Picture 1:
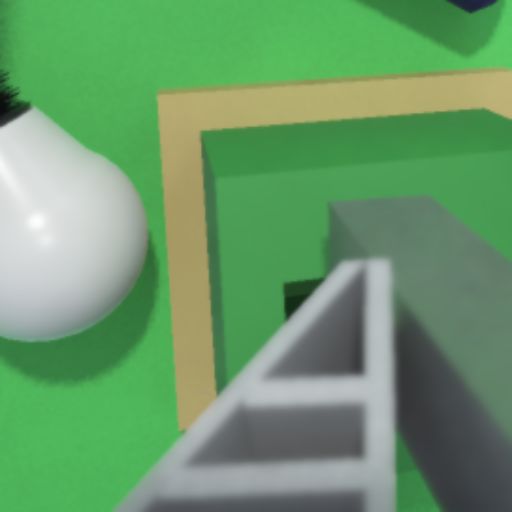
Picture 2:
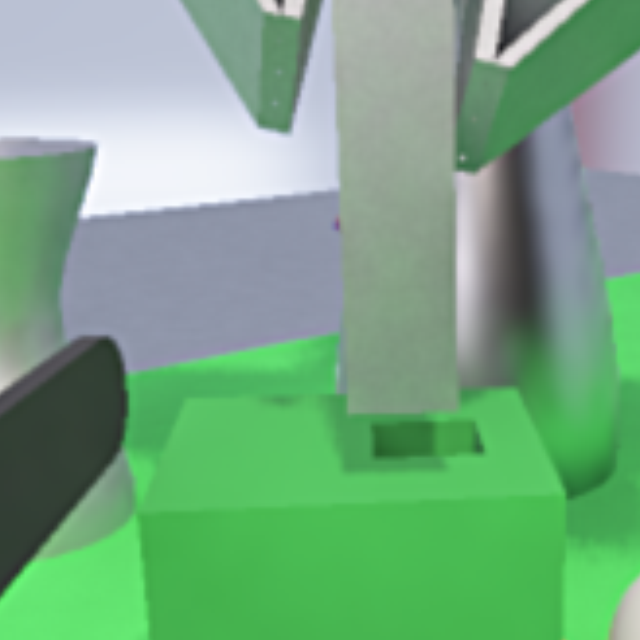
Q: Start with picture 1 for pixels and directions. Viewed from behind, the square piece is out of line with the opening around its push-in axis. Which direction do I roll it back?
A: Counterclockwise

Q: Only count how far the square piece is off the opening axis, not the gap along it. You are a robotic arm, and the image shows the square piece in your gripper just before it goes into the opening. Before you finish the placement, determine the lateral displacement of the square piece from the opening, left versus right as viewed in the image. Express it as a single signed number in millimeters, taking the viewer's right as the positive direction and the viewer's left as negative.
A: +2.7 mm

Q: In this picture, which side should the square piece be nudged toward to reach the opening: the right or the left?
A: It should be nudged toward the left.

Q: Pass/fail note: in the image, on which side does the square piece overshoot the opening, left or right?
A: Right

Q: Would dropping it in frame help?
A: Yes
